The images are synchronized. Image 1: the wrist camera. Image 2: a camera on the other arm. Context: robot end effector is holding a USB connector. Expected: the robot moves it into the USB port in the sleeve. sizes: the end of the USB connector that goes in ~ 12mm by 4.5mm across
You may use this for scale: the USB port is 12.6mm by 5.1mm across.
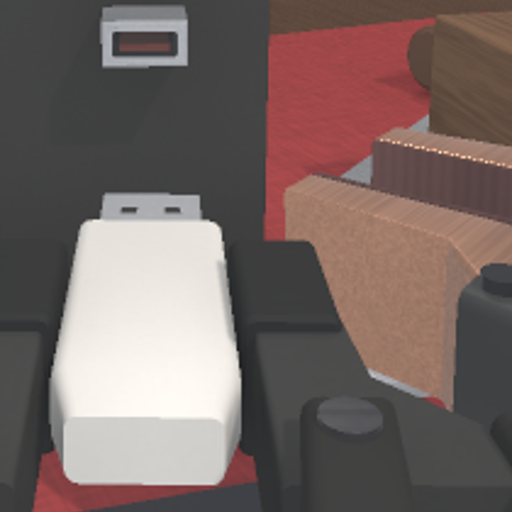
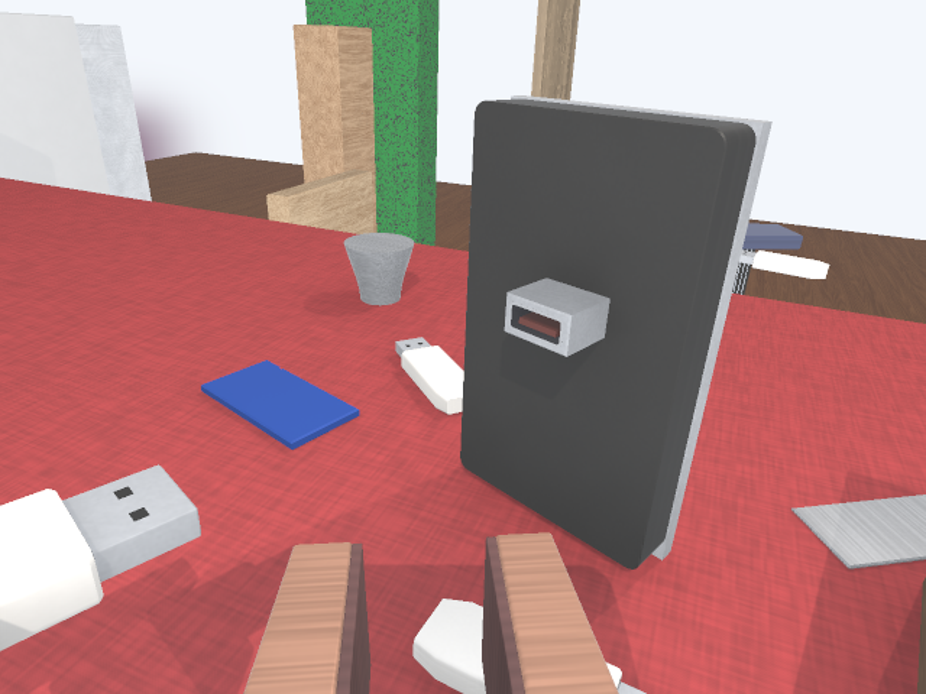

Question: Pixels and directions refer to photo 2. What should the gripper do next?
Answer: Move the USB connector 2.6 mm toward the top of the picture and 2.1 mm toward the viewer. Then guide it straight in.
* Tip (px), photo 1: (151, 210)
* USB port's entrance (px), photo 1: (144, 44)
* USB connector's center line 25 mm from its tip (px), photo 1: (148, 300)
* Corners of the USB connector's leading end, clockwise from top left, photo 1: (103, 193), (199, 193), (198, 227), (104, 226)
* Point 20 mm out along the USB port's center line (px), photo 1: (146, 71)
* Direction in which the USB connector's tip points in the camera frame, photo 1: [0.03, -0.23, 0.97]
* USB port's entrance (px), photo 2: (535, 324)
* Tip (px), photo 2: (180, 498)
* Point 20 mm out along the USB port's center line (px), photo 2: (467, 353)
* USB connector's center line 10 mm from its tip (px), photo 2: (96, 533)
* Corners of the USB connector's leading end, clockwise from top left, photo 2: (159, 463), (198, 508), (202, 536), (164, 490)
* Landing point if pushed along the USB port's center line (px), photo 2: (533, 338)
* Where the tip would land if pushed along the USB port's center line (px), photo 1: (144, 61)
